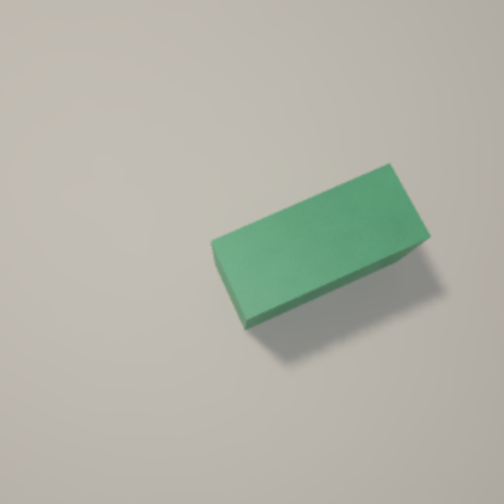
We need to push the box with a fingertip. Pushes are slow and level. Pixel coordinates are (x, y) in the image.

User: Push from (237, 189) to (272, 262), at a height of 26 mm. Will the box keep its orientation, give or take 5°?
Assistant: No.
